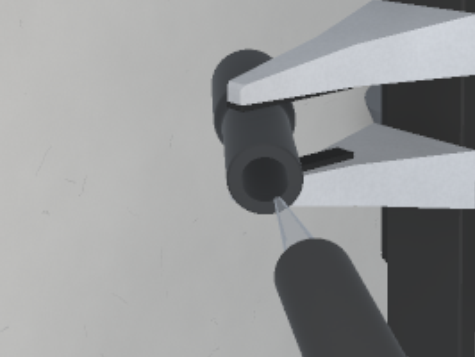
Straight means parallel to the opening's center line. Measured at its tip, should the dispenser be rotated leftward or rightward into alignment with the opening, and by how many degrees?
Rightward, 5.8°

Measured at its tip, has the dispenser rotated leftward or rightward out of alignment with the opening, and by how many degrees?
Leftward, 5.8°

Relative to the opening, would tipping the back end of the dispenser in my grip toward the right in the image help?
No

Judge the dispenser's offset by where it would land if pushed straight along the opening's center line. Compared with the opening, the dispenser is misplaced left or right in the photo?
Right

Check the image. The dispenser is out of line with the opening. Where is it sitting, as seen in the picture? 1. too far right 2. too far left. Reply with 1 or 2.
1
